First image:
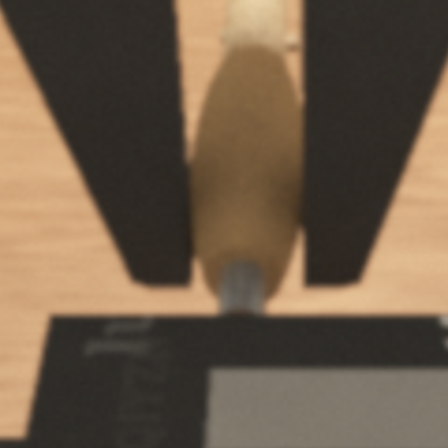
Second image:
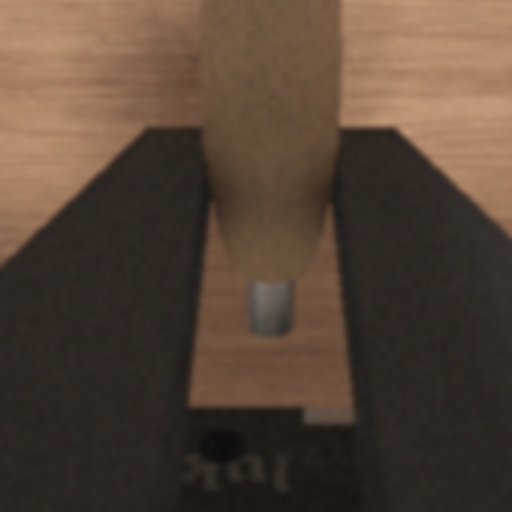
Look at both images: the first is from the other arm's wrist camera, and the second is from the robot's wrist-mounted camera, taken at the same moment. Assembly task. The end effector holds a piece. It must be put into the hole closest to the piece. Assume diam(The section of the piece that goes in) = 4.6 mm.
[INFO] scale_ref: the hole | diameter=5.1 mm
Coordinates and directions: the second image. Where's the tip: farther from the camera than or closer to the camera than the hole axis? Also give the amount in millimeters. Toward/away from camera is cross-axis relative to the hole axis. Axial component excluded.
farther, 2.9 mm
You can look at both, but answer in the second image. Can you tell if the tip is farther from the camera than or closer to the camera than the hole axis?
farther
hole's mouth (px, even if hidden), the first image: (180, 394)
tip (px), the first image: (240, 325)
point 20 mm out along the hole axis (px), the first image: (194, 243)
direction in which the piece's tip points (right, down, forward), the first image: [0.00, 0.72, -0.70]
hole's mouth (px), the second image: (223, 446)
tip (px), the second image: (270, 324)
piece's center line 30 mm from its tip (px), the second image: (271, 19)
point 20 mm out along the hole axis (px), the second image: (219, 264)
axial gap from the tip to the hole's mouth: 11.8 mm
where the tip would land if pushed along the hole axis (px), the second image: (270, 426)
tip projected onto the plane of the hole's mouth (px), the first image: (236, 418)
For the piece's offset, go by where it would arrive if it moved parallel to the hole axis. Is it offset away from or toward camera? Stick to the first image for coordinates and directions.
Away
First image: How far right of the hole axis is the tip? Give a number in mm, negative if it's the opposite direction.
4.8
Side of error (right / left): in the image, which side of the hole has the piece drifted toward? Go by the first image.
Right
